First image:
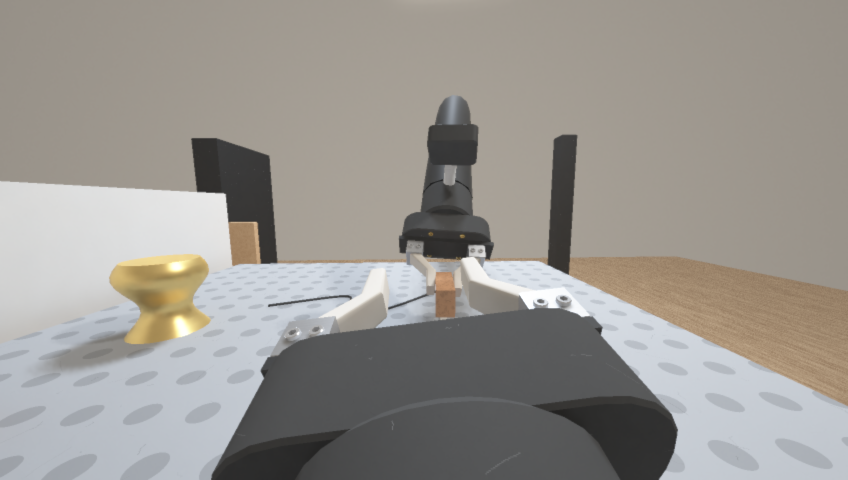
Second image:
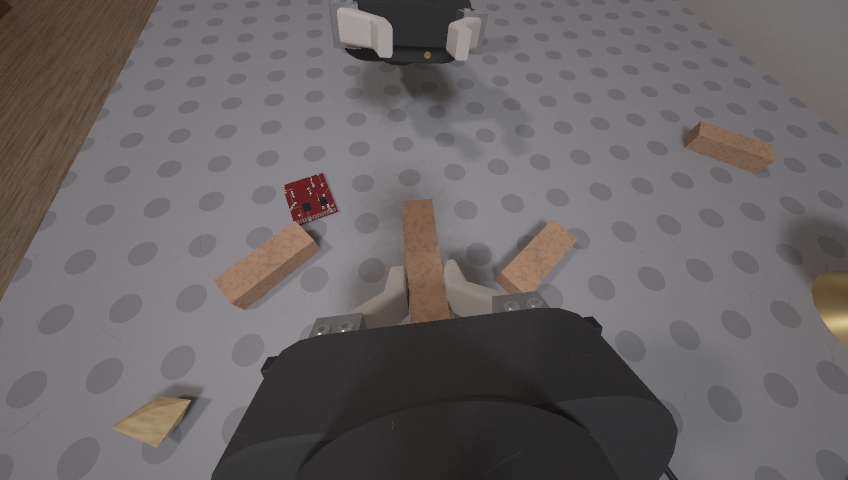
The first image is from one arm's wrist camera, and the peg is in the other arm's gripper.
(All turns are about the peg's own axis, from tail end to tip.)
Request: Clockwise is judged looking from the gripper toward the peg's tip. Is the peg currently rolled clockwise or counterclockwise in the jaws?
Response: clockwise
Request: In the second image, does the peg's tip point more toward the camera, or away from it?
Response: away
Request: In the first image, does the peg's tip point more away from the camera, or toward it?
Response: toward
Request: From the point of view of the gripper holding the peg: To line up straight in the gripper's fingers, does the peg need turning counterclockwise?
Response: yes
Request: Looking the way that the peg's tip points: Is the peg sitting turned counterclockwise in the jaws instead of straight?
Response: no
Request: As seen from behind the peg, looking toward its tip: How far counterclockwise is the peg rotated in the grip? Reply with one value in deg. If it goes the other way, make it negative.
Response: -4
